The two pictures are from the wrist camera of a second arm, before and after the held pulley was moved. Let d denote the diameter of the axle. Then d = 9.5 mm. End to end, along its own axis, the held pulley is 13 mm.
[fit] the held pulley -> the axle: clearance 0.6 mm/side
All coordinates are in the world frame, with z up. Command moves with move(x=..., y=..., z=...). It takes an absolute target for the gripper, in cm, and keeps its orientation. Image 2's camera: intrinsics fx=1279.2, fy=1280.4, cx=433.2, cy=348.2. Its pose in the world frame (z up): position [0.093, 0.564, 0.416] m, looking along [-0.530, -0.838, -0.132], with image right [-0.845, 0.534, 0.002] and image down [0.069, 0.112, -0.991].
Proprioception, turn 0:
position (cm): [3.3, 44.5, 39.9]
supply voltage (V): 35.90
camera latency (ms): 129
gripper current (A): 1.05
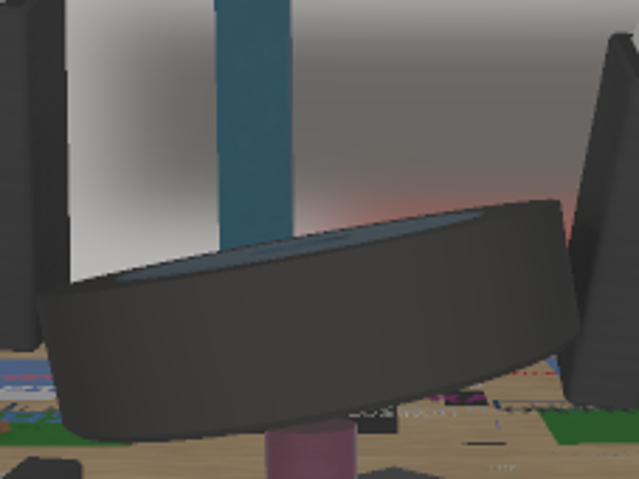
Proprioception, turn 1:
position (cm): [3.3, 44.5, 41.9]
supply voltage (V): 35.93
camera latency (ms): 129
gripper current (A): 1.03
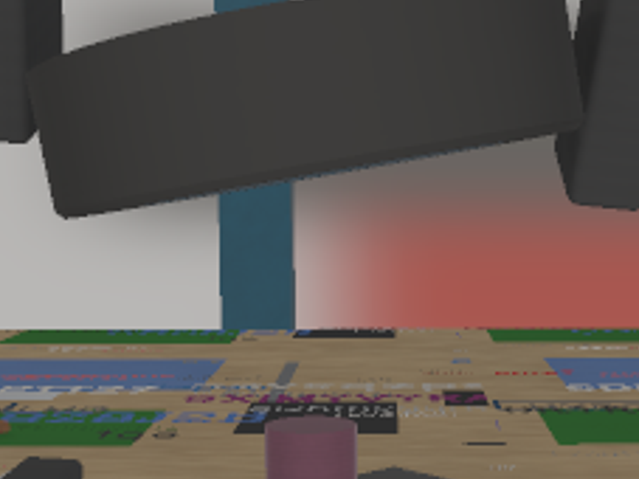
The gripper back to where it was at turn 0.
move(x=3.3, y=44.5, z=39.9)
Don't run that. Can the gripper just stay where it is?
move(x=3.3, y=44.5, z=41.9)
